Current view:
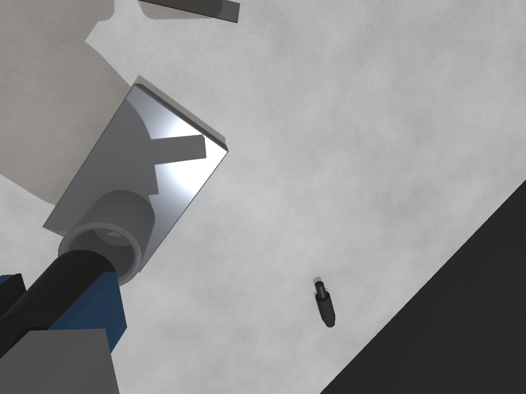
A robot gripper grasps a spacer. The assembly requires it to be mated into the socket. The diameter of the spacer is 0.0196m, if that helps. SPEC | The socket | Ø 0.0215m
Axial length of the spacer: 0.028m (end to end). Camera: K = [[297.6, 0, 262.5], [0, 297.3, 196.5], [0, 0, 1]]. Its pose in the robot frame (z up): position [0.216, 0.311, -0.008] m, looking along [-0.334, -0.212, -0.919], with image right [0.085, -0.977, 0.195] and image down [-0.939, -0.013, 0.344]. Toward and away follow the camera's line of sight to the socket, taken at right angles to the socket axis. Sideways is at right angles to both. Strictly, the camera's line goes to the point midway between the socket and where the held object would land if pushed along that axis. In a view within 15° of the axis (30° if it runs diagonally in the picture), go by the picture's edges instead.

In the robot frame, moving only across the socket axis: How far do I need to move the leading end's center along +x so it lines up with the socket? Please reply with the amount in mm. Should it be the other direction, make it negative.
0.4
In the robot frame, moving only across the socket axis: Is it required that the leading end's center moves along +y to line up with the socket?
No
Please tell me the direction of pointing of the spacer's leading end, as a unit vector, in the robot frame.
[-0.04, -0.01, -1.00]
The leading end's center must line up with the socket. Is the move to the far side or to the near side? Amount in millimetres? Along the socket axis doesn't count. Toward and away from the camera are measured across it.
Near side, 1.4 mm
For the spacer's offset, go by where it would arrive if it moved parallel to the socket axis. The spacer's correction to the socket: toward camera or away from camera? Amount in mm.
Toward camera, 1.4 mm.
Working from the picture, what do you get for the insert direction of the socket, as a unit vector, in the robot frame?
[0.00, 0.00, -1.00]
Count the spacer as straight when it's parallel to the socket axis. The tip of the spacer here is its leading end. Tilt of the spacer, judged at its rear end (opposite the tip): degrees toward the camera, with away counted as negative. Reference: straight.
2°
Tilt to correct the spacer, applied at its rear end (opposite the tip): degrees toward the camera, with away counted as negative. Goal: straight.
-2°
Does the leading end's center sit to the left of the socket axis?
Yes
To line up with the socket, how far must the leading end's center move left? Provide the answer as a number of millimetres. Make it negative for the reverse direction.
-1.6
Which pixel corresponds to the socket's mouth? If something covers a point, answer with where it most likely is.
(101, 257)
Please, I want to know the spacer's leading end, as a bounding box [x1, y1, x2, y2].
[48, 249, 116, 303]
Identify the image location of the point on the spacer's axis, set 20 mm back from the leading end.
(54, 321)
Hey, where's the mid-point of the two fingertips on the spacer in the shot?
(68, 300)
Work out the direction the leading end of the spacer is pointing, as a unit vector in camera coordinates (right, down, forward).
[-0.19, -0.31, 0.93]
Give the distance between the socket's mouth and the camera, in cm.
12.1 cm
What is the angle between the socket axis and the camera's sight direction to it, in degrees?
34 deg
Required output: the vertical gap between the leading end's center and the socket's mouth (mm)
11.0 mm
